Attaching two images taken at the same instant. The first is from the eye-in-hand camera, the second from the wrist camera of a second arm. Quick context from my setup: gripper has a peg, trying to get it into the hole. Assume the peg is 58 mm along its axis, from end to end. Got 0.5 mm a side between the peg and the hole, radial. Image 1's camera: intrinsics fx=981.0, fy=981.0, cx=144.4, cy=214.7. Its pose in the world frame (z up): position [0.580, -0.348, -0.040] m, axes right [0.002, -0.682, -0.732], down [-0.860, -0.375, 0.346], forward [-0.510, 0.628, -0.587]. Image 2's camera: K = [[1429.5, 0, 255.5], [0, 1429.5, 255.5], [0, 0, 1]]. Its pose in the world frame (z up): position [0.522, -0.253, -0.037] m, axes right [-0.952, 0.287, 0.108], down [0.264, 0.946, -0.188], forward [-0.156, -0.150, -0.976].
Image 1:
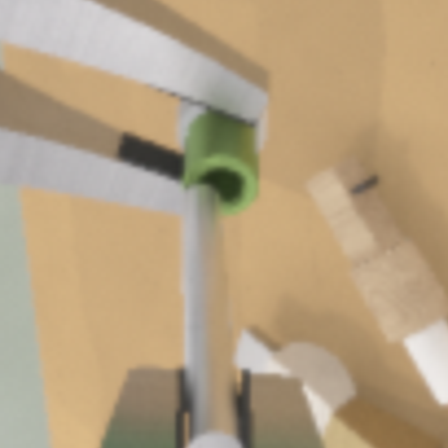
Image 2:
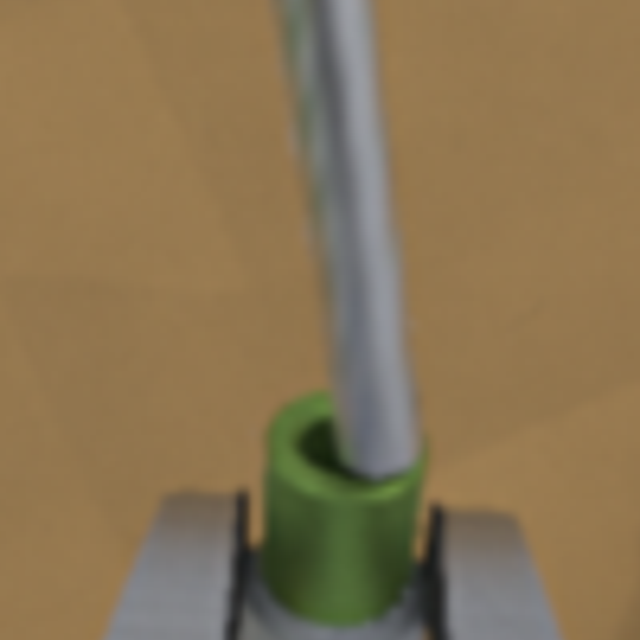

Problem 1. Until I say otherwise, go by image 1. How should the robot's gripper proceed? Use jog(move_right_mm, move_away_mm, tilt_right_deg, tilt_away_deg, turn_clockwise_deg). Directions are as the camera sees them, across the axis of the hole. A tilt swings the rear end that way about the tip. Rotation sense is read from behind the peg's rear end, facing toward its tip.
jog(3.2, -1.3, -3, 10, 0)
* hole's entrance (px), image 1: (221, 188)
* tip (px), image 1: (201, 201)
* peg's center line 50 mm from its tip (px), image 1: (212, 407)
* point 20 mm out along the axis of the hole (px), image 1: (220, 272)
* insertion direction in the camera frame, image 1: [0.06, -0.64, 0.77]
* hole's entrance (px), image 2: (347, 438)
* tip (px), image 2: (380, 444)
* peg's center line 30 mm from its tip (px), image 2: (334, 90)
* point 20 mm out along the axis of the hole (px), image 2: (367, 219)
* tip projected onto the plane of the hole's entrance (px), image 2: (378, 463)
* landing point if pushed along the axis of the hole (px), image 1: (201, 194)
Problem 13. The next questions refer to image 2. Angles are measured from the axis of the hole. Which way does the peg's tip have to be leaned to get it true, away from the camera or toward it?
Toward
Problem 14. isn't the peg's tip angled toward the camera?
no
